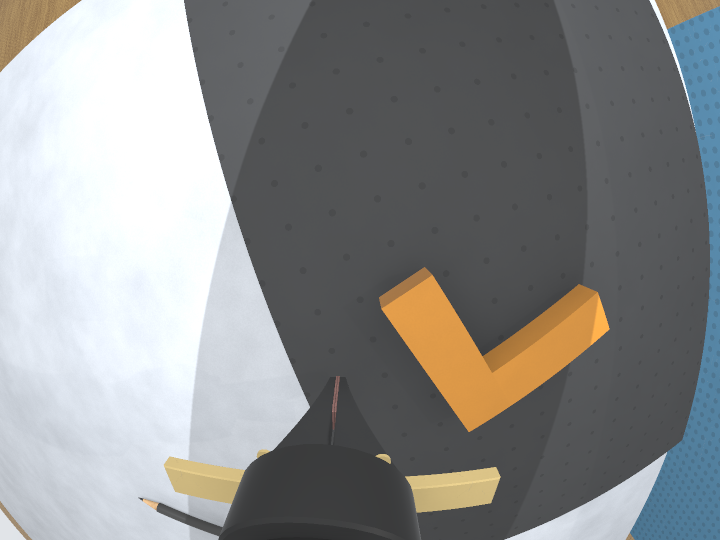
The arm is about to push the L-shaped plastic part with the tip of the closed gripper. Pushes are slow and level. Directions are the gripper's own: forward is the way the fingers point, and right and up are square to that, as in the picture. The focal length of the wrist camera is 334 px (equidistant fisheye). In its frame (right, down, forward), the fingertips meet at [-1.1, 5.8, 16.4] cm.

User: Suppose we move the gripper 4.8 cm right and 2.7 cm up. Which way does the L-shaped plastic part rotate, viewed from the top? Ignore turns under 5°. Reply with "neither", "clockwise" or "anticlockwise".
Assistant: clockwise
